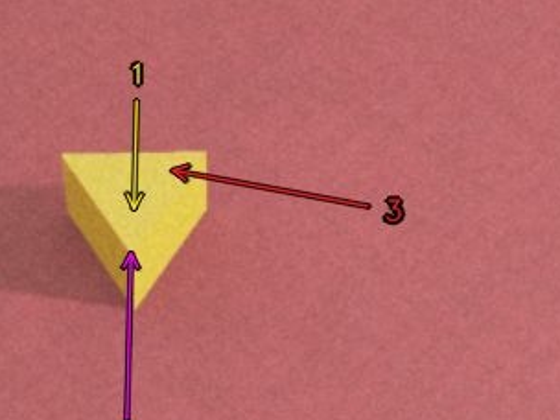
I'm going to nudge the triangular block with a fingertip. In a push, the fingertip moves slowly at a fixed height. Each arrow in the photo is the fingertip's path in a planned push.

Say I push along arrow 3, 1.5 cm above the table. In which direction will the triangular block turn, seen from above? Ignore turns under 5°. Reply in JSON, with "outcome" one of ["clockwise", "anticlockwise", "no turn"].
{"outcome": "anticlockwise"}
